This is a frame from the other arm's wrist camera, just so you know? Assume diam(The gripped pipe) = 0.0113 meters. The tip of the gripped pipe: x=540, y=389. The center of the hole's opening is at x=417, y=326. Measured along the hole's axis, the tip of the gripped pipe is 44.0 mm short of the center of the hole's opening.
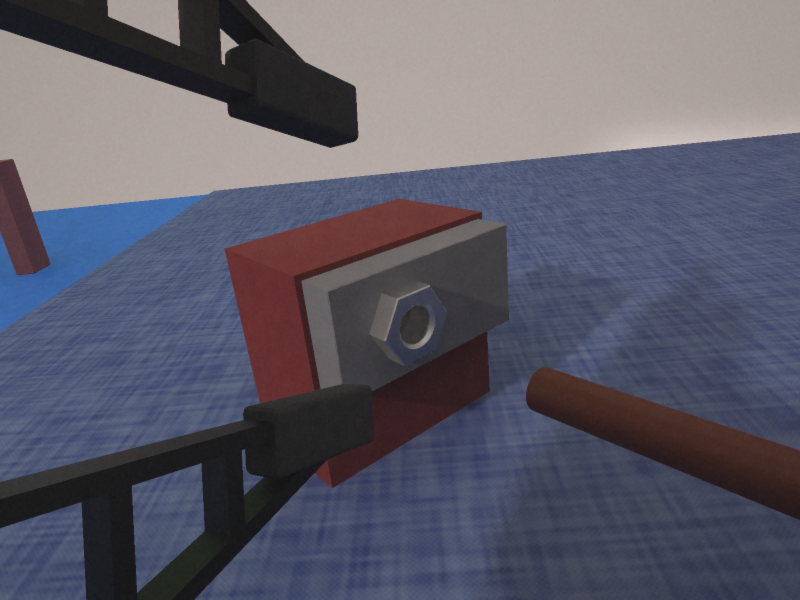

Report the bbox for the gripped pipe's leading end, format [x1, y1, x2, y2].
[525, 366, 554, 411]
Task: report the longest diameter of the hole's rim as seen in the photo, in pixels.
41
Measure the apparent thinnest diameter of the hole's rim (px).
28
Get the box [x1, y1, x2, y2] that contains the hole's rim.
[402, 306, 432, 345]
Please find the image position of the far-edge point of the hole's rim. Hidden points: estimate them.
x=430, y=331
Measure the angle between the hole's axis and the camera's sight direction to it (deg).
46.0
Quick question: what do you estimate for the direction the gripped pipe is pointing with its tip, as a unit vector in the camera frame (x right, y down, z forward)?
[-0.63, -0.18, 0.76]
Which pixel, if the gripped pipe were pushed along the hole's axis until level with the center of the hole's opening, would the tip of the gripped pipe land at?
x=420, y=338
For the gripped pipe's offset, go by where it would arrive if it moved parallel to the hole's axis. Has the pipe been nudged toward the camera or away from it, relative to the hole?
Away from it
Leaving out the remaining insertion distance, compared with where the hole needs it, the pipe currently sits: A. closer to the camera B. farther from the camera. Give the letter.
B
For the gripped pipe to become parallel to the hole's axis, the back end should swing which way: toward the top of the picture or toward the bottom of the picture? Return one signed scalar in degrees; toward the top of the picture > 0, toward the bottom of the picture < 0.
-2.2
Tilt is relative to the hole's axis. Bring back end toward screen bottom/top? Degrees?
Toward screen bottom, 2.2°
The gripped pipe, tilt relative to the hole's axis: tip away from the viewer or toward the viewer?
Away
